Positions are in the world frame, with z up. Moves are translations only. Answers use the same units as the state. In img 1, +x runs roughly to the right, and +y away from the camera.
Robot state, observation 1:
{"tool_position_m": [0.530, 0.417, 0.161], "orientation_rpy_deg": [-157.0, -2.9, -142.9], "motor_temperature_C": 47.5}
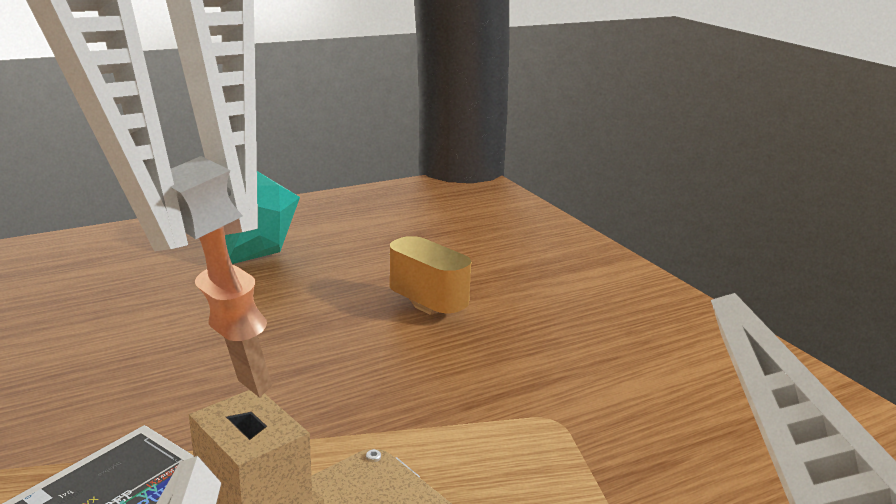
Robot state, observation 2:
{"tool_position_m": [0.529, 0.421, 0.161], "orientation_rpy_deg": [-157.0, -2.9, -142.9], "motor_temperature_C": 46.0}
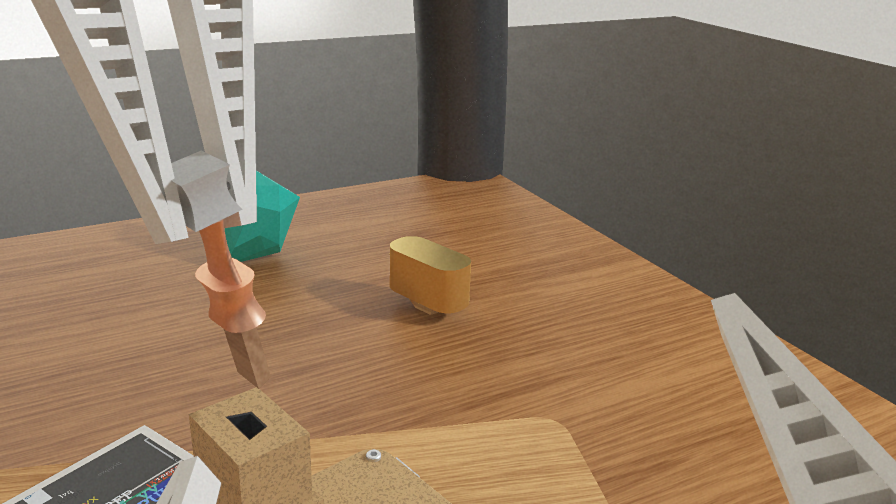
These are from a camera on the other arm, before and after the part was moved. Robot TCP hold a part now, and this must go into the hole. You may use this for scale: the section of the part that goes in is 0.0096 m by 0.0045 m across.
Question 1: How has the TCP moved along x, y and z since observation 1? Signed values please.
[-0.001, 0.004, 0.000]
